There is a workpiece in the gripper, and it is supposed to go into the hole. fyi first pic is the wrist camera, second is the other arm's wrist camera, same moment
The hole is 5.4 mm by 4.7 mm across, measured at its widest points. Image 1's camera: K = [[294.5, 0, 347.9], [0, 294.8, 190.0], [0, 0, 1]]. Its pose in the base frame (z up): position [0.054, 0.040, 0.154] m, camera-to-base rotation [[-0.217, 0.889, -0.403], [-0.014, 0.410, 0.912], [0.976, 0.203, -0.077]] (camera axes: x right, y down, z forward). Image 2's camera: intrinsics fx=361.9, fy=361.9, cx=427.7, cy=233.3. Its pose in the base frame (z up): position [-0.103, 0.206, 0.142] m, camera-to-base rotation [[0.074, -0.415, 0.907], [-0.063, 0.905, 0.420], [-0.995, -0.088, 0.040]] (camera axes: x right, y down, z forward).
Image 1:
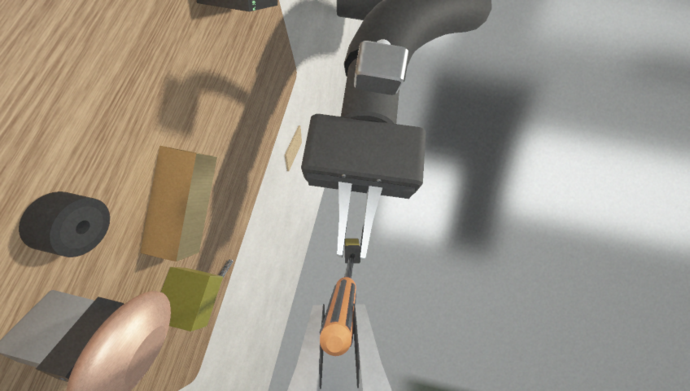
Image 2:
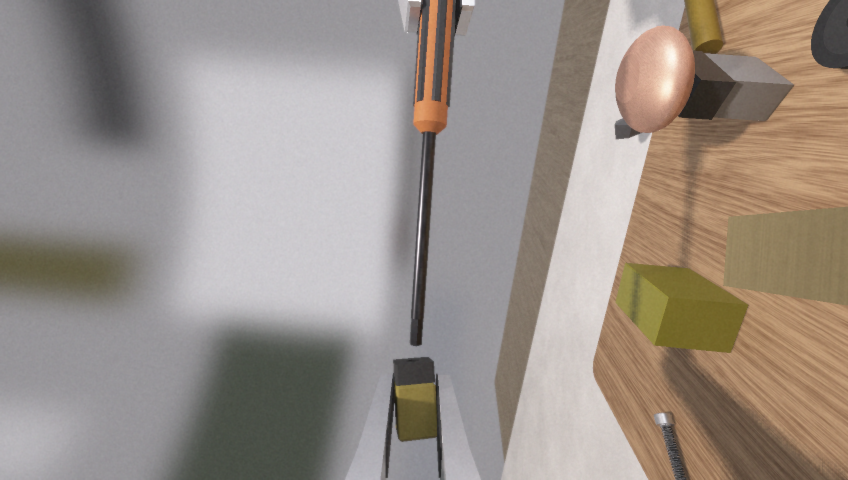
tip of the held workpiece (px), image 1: (351, 258)
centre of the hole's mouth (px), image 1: (352, 256)
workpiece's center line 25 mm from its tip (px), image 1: (350, 264)
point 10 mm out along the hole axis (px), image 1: (353, 261)
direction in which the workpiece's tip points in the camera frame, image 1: [0.05, 0.01, 1.00]
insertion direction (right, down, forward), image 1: [-0.03, -0.22, 0.98]
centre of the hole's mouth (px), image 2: (412, 360)
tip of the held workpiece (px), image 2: (415, 344)
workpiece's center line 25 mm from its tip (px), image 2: (419, 277)
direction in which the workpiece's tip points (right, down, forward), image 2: [-0.07, 1.00, 0.02]
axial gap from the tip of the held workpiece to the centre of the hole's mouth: 6 mm
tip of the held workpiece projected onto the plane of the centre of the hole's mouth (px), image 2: (416, 360)
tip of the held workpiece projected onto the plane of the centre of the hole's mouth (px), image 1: (351, 255)

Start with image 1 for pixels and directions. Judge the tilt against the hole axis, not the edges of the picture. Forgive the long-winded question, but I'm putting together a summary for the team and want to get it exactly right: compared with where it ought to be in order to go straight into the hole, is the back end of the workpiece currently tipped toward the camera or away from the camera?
Toward

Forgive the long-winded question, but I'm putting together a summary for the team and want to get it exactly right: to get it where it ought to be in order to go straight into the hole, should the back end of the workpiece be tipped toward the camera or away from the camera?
Away

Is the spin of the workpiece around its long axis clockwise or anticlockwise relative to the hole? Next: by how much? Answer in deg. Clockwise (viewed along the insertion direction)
Unclear from this view: probably between 37° clockwise and 9° anticlockwise. I'd look again from closer, or from another side.

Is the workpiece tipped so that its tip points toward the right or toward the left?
Its tip points toward the right.

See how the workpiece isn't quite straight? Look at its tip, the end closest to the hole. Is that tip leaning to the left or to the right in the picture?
Right

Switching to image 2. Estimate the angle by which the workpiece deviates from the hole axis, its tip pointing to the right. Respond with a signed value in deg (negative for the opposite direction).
-7

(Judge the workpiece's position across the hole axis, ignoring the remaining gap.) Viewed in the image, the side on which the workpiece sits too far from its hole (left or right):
Right

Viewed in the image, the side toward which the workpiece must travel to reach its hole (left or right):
Left

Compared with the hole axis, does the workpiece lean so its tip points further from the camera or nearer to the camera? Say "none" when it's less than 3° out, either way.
further

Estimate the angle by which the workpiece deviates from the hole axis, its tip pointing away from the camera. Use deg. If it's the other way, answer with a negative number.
13
